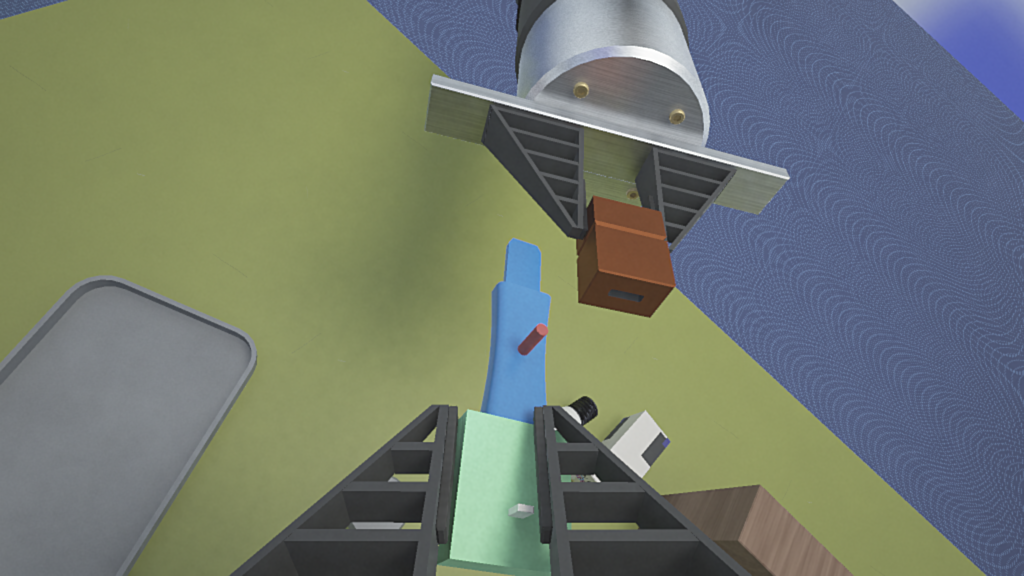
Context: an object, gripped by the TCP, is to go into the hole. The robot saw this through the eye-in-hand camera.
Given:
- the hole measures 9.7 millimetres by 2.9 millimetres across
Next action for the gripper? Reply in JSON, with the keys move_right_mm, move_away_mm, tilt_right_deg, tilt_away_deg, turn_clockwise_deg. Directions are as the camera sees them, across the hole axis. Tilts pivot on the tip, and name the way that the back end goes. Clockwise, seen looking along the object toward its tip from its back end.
{"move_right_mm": 25.3, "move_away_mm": 21.8, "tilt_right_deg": 1, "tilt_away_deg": -2, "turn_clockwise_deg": -9}
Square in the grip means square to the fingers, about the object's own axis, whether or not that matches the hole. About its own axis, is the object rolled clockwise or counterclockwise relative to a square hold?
Clockwise
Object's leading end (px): (524, 243)
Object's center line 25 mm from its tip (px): (519, 330)
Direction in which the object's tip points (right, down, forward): [0.06, -0.79, 0.61]
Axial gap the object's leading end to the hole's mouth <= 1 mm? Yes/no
Yes
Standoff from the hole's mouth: 0 mm
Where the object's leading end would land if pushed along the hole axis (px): (524, 243)
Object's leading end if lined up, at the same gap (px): (625, 296)
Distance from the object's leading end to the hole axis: 33 mm
